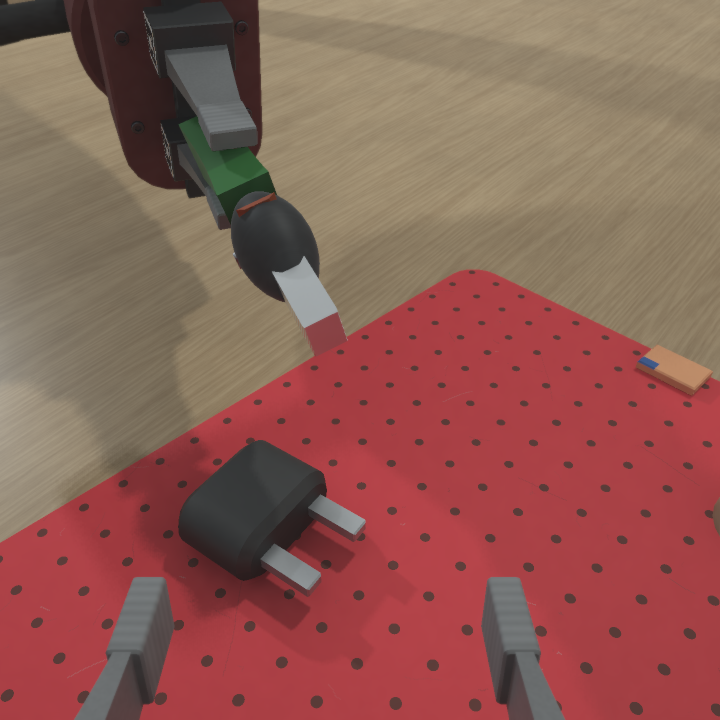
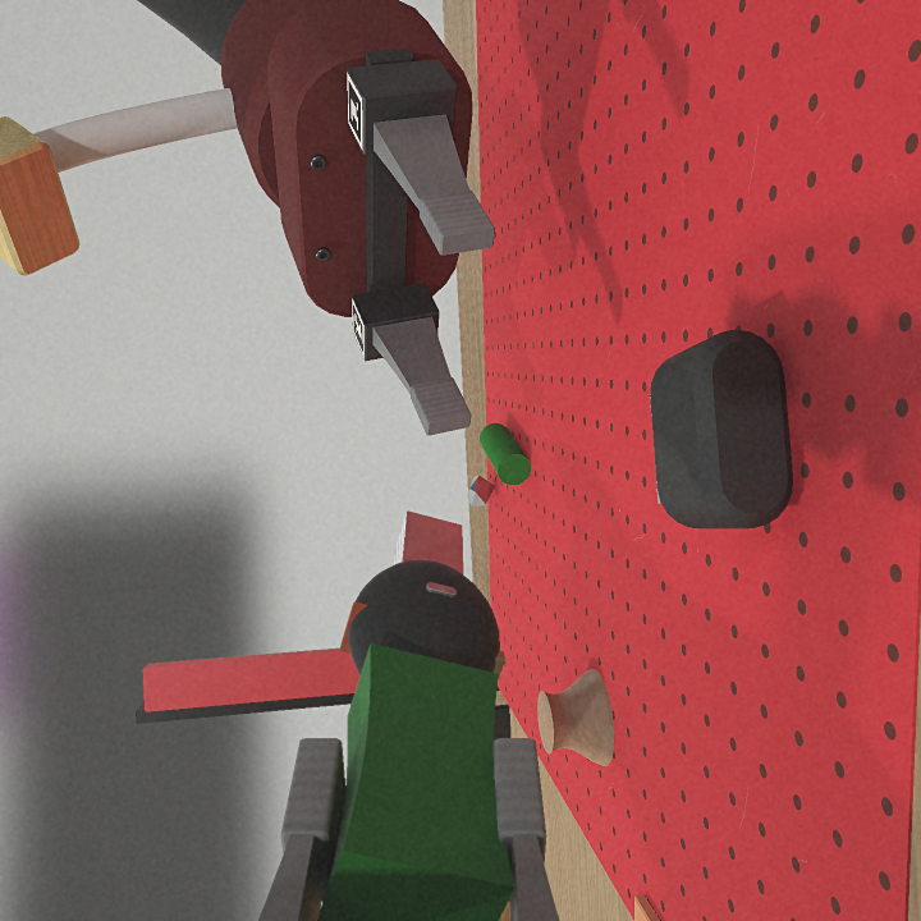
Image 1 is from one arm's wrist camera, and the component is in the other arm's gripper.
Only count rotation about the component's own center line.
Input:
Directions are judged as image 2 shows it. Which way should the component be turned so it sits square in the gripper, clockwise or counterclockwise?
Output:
counterclockwise
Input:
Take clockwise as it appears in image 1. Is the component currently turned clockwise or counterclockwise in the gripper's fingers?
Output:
counterclockwise
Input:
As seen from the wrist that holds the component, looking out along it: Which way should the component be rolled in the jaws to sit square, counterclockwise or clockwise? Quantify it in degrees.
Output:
counterclockwise, 17°
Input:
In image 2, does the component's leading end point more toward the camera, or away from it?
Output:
away
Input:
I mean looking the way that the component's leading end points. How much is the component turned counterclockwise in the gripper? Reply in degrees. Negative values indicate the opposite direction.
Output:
-17
